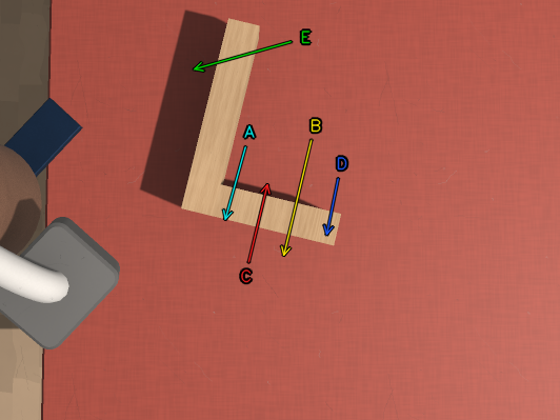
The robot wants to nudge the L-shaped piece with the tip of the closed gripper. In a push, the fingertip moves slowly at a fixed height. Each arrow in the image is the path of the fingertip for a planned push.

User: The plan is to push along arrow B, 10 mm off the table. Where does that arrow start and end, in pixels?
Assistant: From (311, 140) to (283, 255)

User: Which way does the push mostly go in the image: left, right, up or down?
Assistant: down

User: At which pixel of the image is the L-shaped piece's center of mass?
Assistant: (242, 156)

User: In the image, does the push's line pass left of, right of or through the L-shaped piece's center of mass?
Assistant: Right of it

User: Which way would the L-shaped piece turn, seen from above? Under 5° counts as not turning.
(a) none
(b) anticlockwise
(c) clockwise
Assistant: c
